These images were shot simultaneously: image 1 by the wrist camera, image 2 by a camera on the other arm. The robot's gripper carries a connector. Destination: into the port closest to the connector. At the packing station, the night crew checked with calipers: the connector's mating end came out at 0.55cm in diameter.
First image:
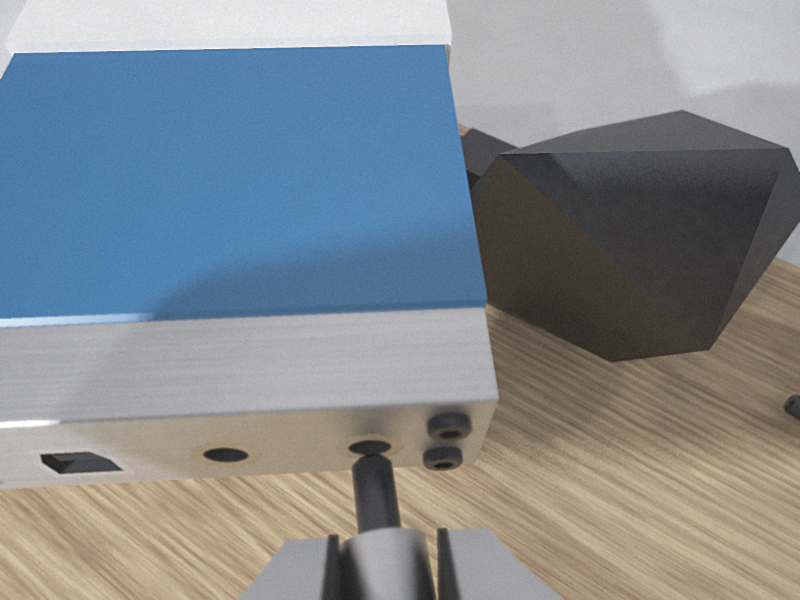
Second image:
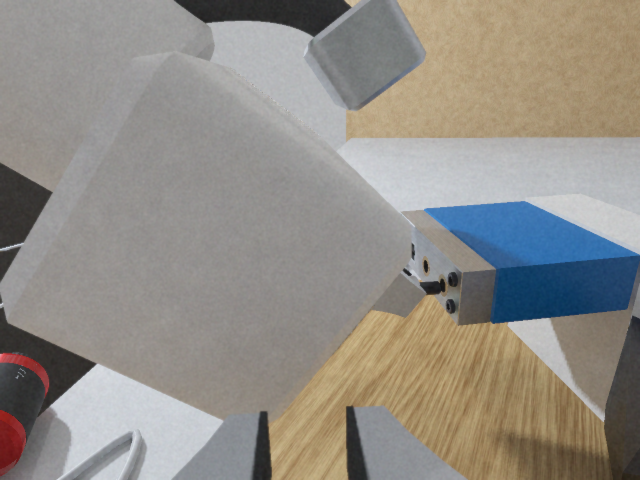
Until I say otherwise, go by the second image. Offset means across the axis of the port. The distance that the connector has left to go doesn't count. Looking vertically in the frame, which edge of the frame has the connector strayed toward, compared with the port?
The bottom edge

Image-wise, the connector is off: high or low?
Low

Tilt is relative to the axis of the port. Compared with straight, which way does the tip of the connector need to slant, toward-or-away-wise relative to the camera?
Toward the camera

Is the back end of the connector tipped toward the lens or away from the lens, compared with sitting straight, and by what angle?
Toward the lens, 7°
